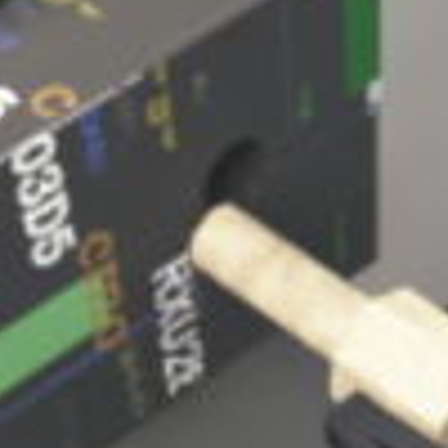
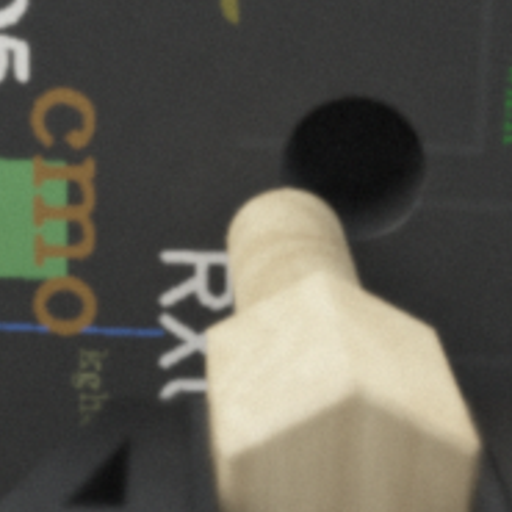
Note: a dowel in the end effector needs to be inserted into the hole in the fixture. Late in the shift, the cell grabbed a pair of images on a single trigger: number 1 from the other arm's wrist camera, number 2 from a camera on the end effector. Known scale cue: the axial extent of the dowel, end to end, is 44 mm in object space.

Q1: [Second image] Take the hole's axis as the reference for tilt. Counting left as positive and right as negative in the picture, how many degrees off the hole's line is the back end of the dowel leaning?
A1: -7°
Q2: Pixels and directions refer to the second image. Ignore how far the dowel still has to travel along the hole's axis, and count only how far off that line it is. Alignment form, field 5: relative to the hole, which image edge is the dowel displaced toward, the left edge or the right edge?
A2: Left edge
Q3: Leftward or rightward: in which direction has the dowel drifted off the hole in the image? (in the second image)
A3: Leftward
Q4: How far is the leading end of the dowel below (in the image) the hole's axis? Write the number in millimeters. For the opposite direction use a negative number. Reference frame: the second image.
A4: +6
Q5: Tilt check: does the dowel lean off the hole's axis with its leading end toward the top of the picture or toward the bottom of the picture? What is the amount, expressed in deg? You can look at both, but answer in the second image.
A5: up, 5°
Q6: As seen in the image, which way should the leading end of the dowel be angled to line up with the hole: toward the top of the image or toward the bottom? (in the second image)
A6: bottom
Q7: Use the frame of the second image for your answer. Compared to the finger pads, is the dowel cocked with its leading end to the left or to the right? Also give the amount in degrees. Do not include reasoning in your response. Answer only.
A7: left, 1°
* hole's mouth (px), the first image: x=236, y=178
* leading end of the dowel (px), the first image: x=214, y=235
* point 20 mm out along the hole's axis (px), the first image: x=339, y=258
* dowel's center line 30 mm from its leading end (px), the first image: x=387, y=355
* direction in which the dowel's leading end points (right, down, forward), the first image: [-0.77, -0.57, 0.28]
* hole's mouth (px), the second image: x=353, y=168
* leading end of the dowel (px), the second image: x=285, y=244
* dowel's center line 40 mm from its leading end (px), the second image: x=340, y=485
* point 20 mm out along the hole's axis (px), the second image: x=352, y=235
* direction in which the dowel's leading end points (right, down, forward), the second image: [-0.03, -0.36, 0.93]
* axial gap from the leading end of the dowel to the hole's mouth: 1 mm
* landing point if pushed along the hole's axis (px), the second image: x=285, y=241
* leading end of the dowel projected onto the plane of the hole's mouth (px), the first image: x=210, y=231
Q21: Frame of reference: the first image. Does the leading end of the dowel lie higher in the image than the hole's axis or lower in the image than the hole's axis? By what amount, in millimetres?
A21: lower, 8 mm
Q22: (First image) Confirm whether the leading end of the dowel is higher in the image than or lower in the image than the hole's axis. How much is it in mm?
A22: lower, 8 mm
